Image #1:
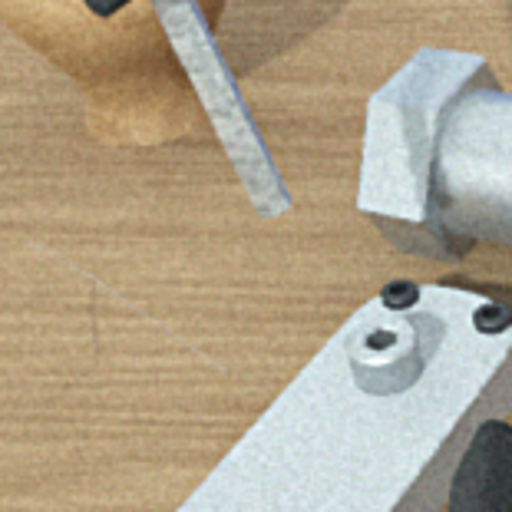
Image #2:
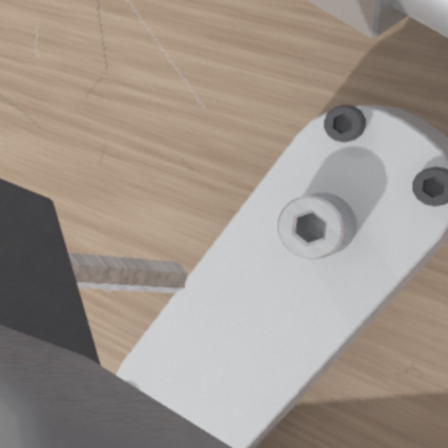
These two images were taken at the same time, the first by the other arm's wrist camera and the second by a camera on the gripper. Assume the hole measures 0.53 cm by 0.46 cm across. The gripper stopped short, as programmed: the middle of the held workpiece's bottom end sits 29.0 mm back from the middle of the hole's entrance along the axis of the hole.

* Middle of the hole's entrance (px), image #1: (380, 337)
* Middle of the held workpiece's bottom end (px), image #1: (276, 209)
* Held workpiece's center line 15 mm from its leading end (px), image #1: (227, 110)
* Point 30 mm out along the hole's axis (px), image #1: (344, 170)
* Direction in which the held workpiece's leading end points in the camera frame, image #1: [0.31, 0.82, 0.49]
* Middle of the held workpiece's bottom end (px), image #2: (176, 277)
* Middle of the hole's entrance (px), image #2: (309, 228)
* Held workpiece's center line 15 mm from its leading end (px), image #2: (109, 272)
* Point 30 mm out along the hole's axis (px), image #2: (234, 250)
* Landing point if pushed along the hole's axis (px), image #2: (252, 253)
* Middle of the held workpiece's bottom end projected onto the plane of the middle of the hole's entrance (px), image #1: (318, 371)
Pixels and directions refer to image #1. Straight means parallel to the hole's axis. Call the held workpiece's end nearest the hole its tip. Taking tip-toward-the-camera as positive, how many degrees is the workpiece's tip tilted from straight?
11 degrees
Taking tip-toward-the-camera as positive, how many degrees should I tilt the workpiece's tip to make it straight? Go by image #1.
-11 degrees
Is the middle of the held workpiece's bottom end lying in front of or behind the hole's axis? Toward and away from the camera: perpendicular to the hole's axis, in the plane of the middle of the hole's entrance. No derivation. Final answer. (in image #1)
In front
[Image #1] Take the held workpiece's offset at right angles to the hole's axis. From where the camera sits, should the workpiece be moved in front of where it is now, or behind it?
behind
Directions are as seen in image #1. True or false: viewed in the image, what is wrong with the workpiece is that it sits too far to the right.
False
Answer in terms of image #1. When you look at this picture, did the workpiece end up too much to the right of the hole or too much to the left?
left
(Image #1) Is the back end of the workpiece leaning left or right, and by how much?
Left, 11°
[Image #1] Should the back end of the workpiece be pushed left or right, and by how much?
Right, 11°
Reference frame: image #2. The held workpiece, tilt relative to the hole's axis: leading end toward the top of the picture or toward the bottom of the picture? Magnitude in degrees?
13 degrees down
